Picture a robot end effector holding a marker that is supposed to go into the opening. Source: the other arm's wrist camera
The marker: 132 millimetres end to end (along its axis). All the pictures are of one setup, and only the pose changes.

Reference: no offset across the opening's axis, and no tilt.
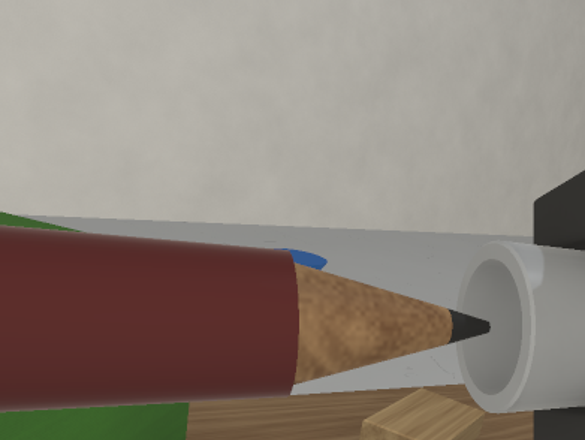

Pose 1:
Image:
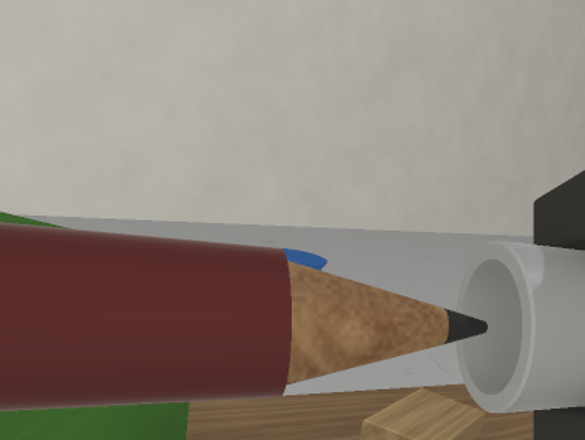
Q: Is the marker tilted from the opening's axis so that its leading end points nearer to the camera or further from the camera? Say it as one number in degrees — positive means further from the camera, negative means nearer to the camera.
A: 0
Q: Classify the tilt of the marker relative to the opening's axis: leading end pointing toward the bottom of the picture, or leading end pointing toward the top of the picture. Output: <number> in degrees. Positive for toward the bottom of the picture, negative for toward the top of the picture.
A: 0
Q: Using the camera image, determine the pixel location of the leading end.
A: (484, 327)
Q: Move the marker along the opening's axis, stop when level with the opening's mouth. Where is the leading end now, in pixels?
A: (490, 327)

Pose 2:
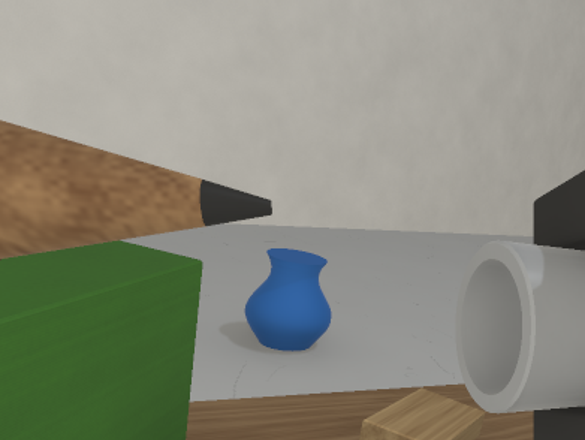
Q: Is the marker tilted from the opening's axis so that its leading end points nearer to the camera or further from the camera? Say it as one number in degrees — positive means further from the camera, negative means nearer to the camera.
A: -12
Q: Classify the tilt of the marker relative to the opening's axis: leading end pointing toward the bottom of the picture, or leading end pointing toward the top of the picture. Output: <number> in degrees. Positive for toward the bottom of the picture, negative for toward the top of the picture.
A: -3
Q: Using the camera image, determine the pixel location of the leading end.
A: (271, 207)
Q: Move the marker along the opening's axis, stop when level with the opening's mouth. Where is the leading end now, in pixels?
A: (485, 234)

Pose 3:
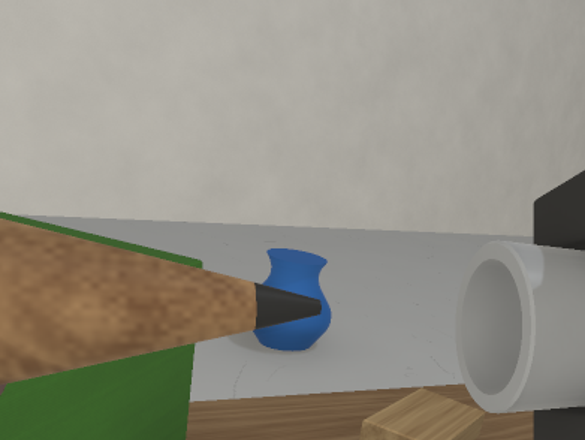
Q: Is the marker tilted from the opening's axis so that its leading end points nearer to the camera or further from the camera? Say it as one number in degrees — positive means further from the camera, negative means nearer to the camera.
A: -1
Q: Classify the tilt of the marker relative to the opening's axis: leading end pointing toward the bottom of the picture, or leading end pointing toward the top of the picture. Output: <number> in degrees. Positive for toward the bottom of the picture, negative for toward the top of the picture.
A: -1
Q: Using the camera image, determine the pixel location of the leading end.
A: (319, 307)
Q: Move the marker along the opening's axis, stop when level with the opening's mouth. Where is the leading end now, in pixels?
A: (502, 313)

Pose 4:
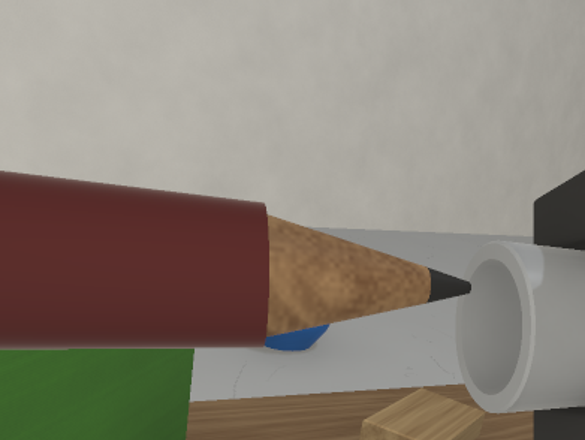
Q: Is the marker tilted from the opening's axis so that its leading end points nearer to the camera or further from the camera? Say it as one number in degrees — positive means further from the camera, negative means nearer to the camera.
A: -2
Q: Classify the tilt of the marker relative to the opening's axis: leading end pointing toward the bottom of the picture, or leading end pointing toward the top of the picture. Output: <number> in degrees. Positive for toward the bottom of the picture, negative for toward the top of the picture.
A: 0
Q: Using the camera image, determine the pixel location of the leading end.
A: (469, 287)
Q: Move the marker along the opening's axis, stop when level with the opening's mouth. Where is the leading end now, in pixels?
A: (482, 288)

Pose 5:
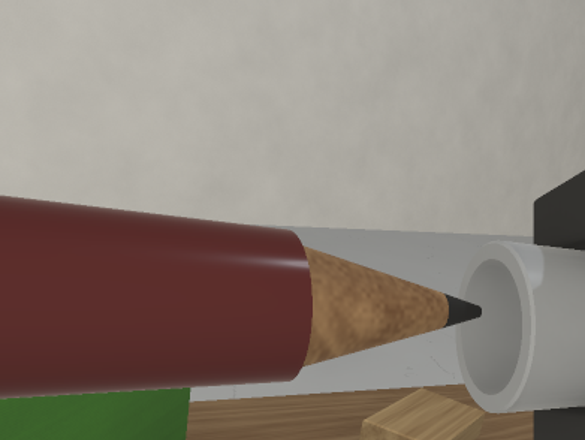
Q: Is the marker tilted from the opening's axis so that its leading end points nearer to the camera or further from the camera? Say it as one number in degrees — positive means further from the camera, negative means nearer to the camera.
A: 9
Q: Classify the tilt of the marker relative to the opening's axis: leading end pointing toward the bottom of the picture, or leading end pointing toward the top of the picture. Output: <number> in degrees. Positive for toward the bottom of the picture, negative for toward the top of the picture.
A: 0
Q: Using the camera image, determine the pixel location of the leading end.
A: (478, 311)
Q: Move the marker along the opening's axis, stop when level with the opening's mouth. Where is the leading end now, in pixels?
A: (484, 311)

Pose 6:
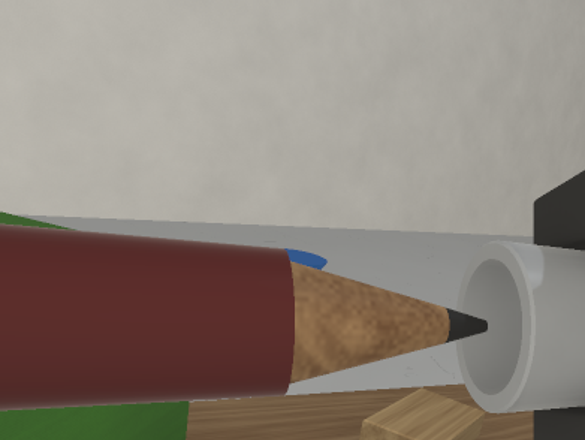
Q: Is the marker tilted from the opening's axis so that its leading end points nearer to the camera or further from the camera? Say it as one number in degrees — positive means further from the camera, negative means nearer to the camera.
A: 0
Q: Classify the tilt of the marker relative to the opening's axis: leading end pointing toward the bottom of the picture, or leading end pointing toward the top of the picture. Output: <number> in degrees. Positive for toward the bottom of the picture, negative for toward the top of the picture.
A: 0
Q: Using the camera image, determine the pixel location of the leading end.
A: (485, 326)
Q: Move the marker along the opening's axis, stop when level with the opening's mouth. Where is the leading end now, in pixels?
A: (488, 326)

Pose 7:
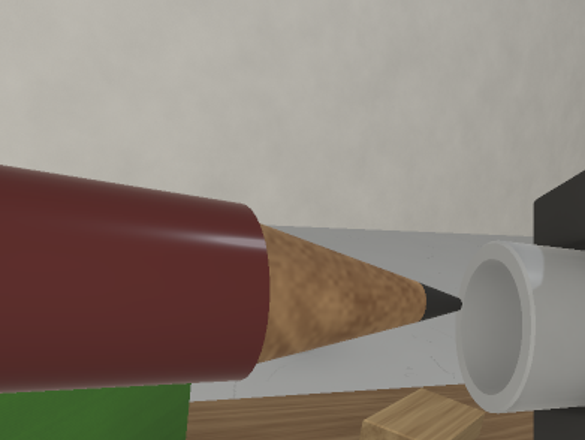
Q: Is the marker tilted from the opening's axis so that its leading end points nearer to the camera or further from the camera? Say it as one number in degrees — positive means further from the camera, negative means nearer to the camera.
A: 13
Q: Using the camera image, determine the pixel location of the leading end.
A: (458, 304)
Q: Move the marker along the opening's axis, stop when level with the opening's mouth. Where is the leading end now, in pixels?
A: (501, 306)
